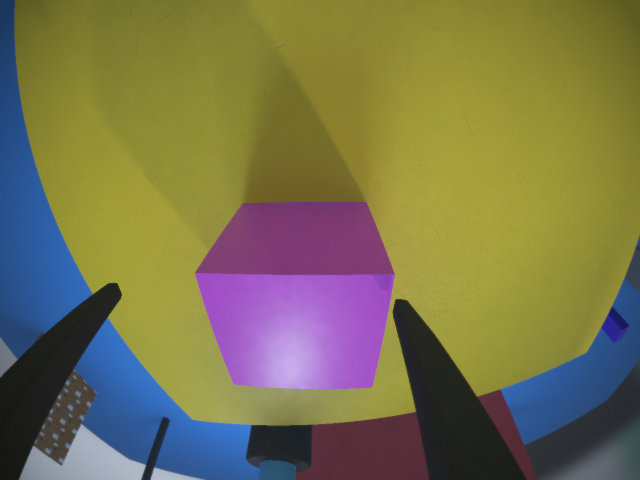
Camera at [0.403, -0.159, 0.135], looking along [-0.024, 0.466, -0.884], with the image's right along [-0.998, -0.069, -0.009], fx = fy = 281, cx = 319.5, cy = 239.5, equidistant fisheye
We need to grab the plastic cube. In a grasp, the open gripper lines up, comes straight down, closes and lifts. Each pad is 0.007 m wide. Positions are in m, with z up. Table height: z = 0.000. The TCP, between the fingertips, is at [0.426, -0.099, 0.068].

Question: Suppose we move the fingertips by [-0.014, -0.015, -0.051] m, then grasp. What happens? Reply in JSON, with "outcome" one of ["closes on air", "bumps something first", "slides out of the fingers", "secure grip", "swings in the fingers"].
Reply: {"outcome": "slides out of the fingers"}
